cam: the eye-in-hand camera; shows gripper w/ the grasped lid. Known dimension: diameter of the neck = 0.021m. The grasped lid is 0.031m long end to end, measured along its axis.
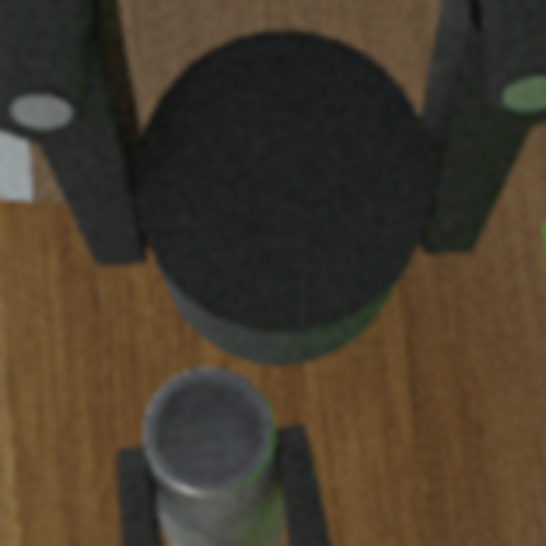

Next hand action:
Tilt the grasped lid's rear end 12° away from the camera, pivoting on its leading end. Move the grasped lid 11.3 mm left and 3.0 mm toward the camera. Then guide it straight on.

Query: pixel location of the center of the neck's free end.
x=209, y=430

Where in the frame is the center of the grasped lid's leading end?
x=280, y=244

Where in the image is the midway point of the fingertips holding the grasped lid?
x=281, y=201

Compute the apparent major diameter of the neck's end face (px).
127 px

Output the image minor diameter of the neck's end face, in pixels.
122 px

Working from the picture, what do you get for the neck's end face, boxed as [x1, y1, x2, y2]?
[145, 369, 272, 492]

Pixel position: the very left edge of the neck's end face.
x=146, y=435

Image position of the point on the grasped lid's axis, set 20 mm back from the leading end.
x=282, y=207

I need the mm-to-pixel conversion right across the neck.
6.3

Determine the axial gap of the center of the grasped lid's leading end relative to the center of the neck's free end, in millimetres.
64.4 mm

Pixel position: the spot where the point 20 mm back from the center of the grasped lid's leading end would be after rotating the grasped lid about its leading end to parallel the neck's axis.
x=280, y=164

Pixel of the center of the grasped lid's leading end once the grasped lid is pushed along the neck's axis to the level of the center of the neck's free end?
x=278, y=406

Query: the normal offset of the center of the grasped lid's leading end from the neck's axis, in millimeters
11.7 mm

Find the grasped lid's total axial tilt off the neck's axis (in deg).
13°
